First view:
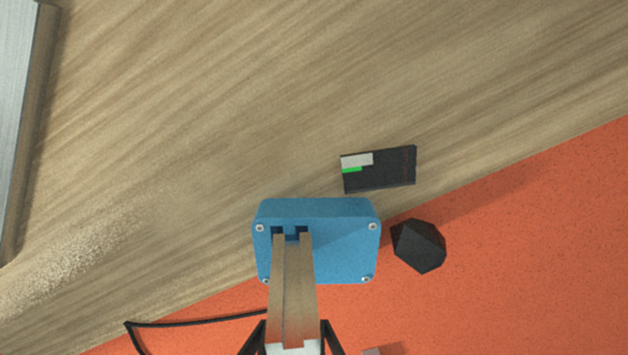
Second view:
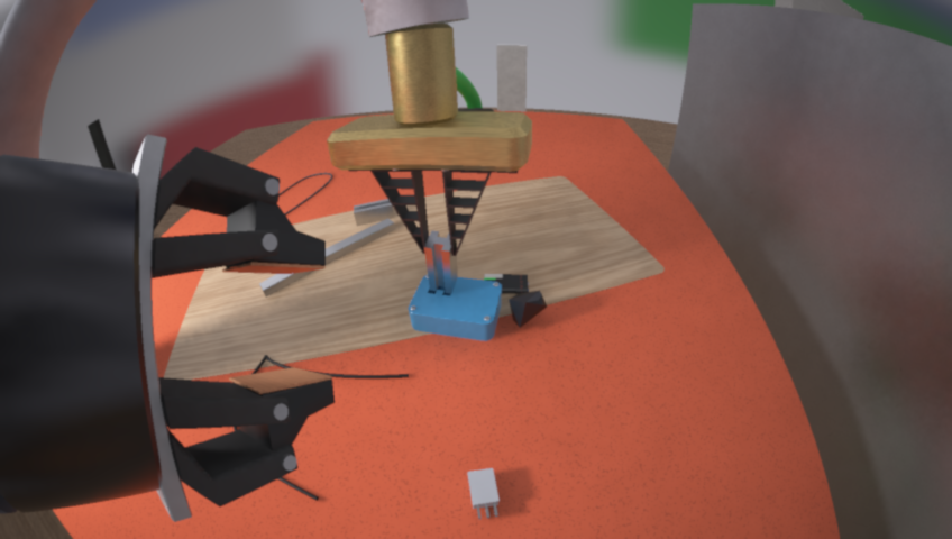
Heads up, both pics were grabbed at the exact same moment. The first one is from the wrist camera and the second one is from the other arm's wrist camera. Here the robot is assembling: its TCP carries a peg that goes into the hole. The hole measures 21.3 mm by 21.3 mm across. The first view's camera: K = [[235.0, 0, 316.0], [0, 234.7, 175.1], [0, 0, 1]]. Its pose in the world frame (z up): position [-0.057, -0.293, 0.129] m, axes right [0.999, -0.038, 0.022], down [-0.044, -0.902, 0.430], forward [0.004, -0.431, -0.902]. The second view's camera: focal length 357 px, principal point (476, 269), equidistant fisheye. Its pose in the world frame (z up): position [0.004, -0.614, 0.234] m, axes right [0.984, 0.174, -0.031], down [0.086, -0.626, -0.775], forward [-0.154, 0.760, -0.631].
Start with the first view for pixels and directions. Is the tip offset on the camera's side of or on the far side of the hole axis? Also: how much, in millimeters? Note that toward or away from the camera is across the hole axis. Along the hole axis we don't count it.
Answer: Camera's side, 0.3 mm
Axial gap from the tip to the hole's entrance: 4.3 mm
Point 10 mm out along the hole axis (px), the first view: (288, 253)
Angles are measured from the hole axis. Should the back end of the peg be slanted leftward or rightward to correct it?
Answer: It should be slanted leftward.
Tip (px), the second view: (443, 283)
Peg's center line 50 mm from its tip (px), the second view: (440, 242)
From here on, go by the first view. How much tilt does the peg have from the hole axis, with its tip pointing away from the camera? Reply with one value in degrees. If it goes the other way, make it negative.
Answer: -7
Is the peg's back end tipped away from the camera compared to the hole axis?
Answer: Yes
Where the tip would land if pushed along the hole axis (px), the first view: (293, 240)
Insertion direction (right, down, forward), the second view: [0.03, 0.77, 0.63]
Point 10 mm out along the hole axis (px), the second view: (441, 278)
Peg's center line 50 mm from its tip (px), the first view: (294, 347)
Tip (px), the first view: (292, 245)
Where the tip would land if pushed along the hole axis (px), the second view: (444, 286)
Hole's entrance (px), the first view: (289, 240)
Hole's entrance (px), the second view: (442, 286)
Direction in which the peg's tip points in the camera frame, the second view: [-0.01, 0.67, 0.74]
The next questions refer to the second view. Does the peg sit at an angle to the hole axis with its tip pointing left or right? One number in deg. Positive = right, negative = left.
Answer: -1
